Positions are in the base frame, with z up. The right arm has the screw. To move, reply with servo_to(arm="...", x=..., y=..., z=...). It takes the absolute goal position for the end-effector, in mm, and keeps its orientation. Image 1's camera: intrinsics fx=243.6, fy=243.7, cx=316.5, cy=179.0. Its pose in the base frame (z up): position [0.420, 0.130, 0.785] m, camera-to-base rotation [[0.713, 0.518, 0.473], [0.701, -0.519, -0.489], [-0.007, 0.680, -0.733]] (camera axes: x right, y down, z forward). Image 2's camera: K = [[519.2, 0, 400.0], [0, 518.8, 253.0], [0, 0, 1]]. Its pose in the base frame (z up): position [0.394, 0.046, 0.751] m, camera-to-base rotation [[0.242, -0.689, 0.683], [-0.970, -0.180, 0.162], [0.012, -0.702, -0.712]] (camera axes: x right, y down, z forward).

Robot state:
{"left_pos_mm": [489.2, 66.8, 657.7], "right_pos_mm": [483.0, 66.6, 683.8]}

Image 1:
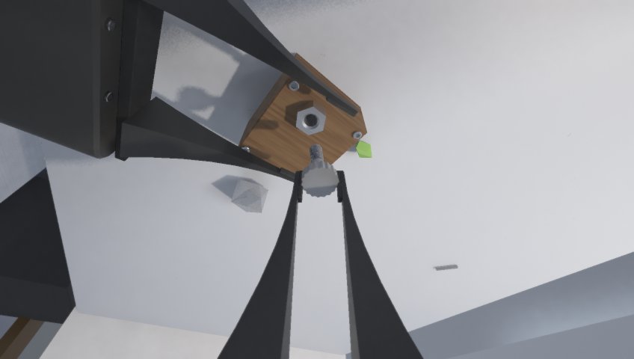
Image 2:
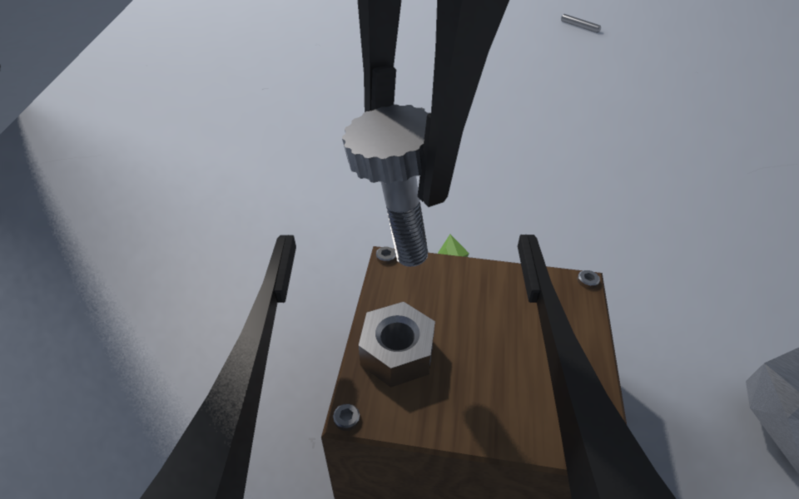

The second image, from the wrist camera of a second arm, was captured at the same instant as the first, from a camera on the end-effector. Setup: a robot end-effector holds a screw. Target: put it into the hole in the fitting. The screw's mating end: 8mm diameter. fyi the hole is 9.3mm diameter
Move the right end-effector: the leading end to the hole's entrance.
servo_to(arm="right", x=476.0, y=68.5, z=660.3)
